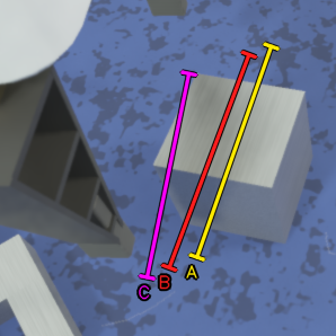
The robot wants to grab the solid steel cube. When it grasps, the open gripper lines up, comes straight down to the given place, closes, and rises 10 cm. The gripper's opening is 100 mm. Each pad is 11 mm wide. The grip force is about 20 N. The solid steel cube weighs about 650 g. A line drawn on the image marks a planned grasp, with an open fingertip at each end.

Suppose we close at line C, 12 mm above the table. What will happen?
It slips out as the fingers close.
